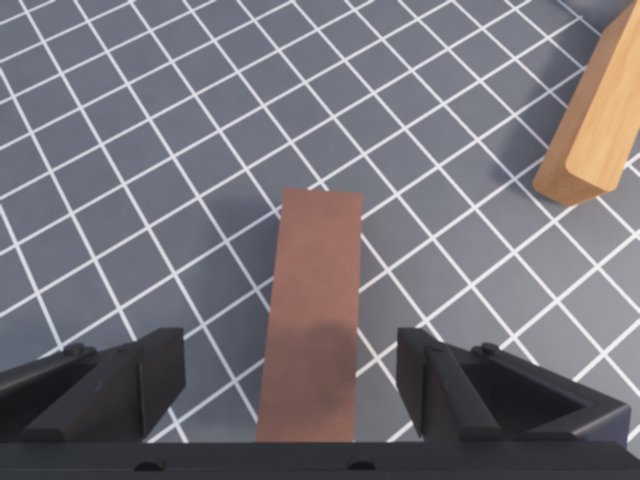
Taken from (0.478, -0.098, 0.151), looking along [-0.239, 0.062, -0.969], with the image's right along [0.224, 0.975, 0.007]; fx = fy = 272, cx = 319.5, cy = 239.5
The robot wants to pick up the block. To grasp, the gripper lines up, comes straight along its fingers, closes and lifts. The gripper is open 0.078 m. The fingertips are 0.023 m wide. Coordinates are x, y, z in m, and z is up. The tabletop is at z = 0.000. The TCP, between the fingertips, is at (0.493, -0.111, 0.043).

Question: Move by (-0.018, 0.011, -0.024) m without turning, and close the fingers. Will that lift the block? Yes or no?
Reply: Yes

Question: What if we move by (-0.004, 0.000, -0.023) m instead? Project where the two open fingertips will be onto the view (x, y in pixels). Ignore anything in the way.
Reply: (208, 338) and (379, 338)

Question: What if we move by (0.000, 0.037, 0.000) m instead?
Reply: (284, 333) and (490, 332)

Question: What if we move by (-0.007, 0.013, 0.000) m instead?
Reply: (217, 330) and (424, 330)

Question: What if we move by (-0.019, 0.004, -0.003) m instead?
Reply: (192, 301) and (389, 301)
